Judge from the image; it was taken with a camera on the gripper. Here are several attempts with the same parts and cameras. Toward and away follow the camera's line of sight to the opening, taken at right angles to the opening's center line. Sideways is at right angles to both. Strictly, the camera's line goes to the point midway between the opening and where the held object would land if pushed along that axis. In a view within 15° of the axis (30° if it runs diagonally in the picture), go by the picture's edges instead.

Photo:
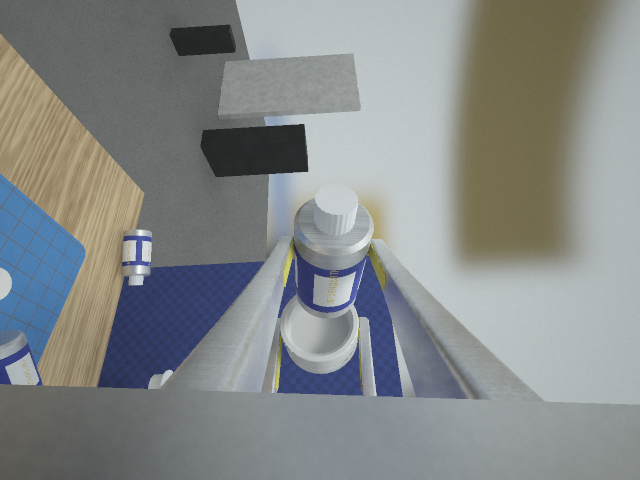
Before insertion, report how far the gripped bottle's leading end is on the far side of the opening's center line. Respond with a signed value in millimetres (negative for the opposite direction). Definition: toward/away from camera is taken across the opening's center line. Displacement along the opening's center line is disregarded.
8
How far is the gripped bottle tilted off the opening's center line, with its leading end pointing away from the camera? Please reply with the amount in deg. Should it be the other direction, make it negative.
1

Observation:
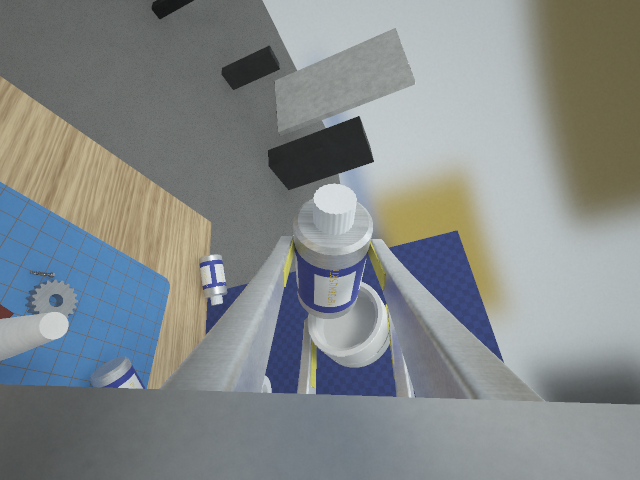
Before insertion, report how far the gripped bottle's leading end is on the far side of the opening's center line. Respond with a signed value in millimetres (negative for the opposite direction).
8

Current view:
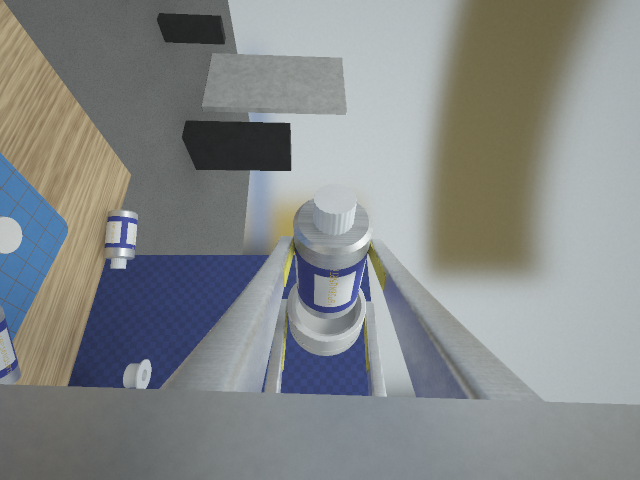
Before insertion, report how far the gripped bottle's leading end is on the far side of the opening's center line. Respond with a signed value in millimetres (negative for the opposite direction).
0
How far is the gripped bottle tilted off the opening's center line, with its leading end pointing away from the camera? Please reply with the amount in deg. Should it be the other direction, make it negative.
0

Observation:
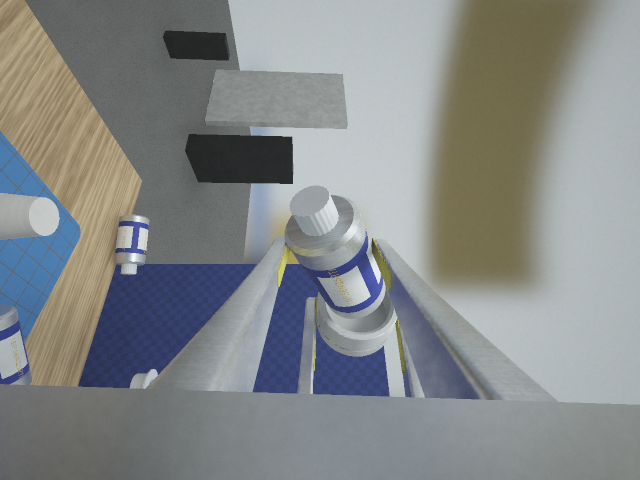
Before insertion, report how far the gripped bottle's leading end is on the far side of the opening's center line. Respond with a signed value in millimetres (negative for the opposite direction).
0
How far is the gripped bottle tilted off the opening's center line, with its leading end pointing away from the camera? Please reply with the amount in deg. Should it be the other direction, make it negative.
6

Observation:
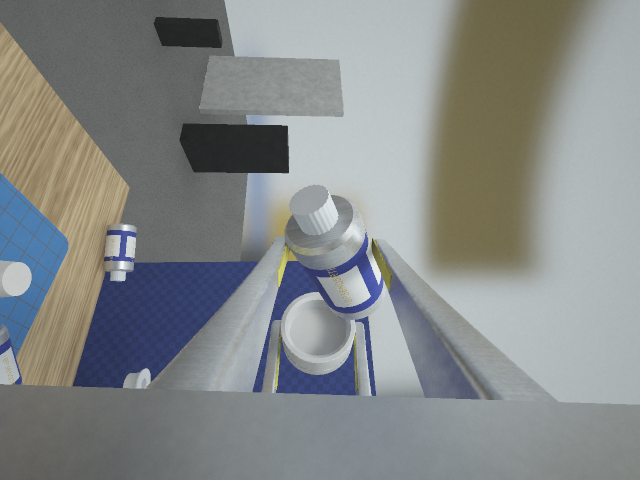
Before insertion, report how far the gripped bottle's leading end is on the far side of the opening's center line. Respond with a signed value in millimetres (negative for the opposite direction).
7

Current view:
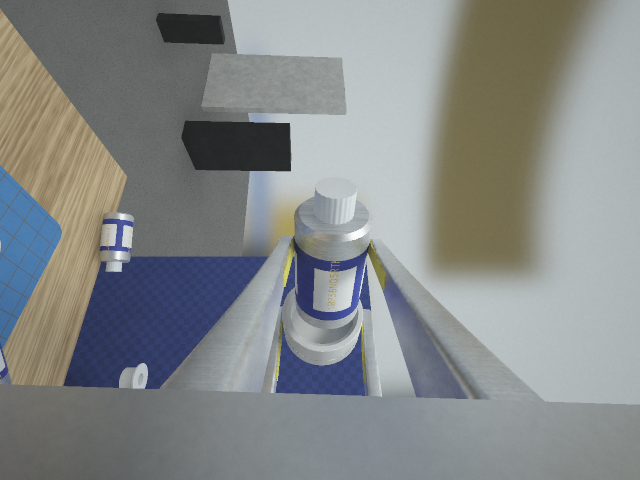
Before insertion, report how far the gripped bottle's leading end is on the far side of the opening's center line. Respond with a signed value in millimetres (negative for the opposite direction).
-2
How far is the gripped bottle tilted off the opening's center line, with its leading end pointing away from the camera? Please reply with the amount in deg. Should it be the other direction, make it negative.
-11

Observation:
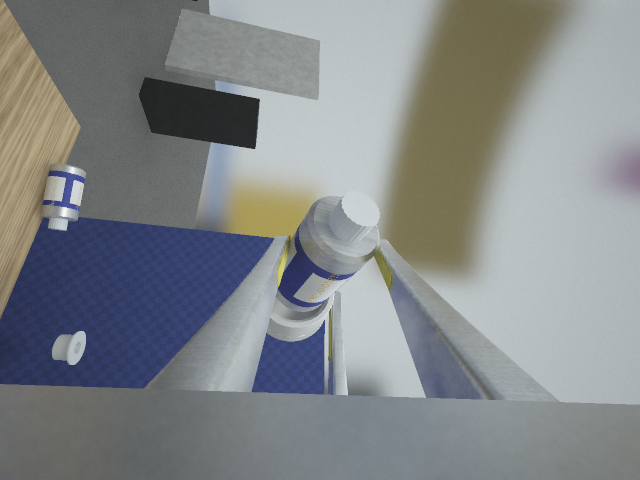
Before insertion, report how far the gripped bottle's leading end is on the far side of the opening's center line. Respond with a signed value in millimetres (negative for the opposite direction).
-1
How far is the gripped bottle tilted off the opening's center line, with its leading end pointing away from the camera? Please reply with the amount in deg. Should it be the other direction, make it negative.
0

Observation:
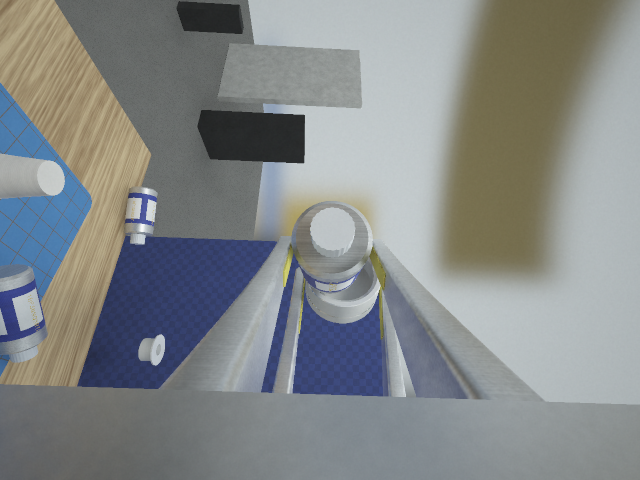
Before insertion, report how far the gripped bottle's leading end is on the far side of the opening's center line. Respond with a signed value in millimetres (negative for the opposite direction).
-1
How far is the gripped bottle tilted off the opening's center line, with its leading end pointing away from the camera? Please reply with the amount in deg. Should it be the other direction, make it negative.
22
